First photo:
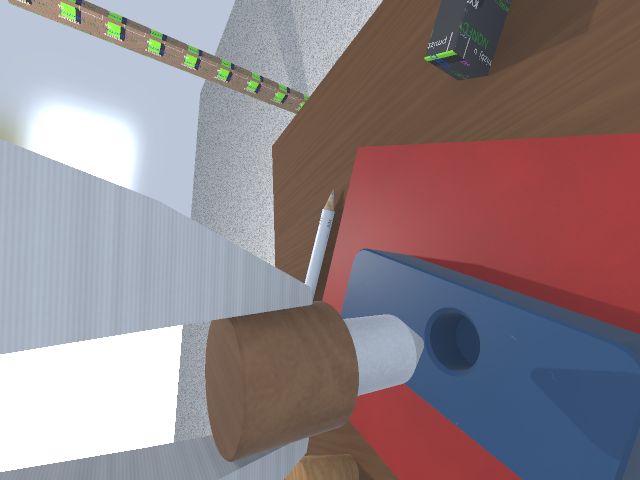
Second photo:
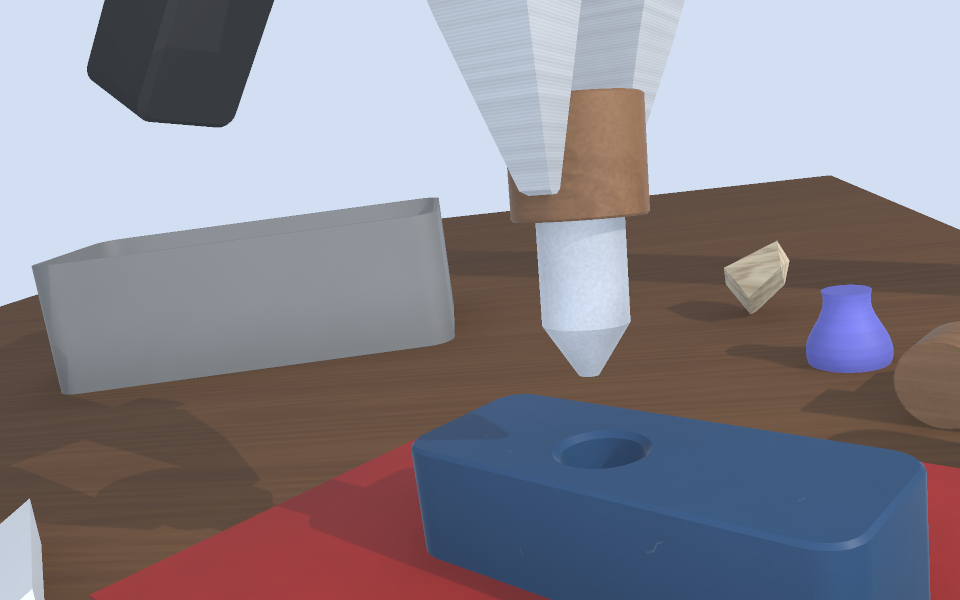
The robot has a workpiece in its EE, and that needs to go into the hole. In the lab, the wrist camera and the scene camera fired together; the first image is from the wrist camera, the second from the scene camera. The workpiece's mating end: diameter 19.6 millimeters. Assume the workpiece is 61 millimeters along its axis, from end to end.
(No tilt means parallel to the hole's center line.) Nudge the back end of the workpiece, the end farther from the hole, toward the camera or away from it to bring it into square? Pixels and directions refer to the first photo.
Toward the camera
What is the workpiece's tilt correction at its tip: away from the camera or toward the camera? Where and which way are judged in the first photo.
The tip needs 2° away from the camera.
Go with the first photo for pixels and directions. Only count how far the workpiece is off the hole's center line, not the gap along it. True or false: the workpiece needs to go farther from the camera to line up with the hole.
True
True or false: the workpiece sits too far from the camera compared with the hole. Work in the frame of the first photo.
False
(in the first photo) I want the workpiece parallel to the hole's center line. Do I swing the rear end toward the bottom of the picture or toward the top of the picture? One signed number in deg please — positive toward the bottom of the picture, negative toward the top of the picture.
-5
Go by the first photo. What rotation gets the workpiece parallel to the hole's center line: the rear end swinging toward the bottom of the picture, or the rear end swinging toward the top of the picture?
Up
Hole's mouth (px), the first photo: (450, 340)
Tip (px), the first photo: (418, 343)
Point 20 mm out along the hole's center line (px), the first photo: (410, 343)
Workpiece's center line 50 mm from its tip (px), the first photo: (269, 371)
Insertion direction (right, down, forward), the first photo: [0.83, 0.14, 0.54]
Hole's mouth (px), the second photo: (601, 448)
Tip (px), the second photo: (589, 374)
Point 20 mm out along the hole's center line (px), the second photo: (592, 364)
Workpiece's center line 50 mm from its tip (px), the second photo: (575, 149)
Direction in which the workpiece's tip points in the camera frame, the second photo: [0.07, 0.99, 0.13]
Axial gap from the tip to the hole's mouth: 17.6 mm
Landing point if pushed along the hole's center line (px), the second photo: (597, 448)
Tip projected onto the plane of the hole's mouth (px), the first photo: (453, 341)
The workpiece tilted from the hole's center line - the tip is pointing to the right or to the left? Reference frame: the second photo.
Left
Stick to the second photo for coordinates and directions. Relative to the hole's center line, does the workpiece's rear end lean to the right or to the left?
Right
